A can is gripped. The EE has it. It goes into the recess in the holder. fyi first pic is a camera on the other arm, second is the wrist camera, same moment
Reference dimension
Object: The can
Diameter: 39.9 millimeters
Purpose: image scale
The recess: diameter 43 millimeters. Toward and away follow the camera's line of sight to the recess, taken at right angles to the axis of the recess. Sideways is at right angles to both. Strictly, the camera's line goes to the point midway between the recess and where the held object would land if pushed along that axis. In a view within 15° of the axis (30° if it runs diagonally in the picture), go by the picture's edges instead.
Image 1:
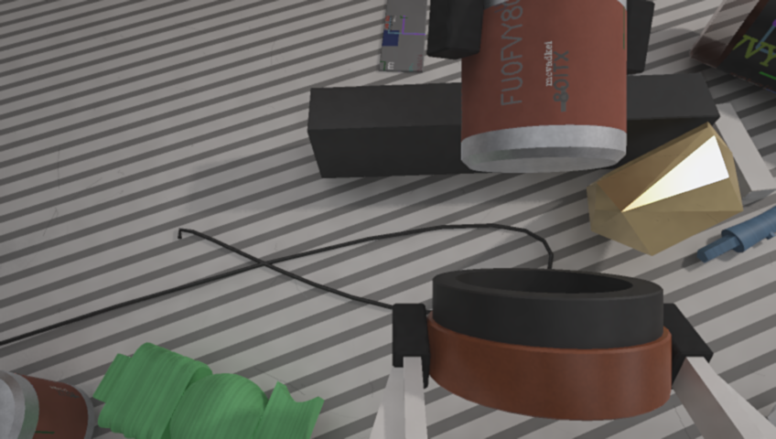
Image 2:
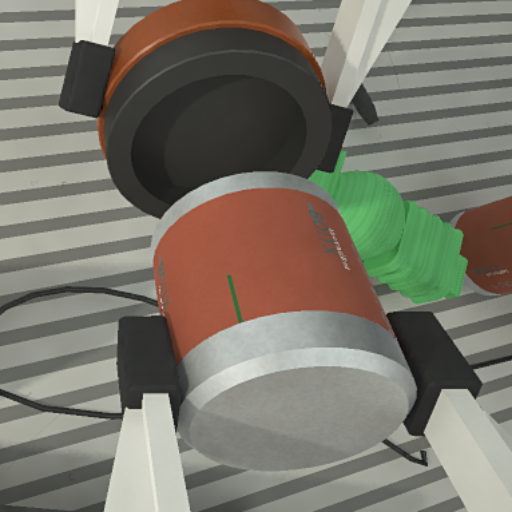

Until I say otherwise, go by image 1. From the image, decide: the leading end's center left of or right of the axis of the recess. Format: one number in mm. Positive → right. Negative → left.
0
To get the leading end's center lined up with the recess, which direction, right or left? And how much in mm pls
0 mm
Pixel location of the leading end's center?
(539, 166)
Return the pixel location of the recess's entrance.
(539, 279)
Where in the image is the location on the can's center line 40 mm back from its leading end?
(539, 11)
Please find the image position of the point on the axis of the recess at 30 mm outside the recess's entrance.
(539, 164)
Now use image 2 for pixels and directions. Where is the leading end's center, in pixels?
(241, 234)
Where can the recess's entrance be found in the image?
(217, 148)
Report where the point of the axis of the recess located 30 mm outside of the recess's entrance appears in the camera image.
(242, 236)
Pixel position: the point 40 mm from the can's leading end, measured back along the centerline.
(289, 401)
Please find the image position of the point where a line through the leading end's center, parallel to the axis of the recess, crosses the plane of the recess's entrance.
(217, 148)
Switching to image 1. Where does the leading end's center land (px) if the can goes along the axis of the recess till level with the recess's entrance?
(539, 279)
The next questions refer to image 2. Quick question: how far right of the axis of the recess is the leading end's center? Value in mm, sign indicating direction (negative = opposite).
0
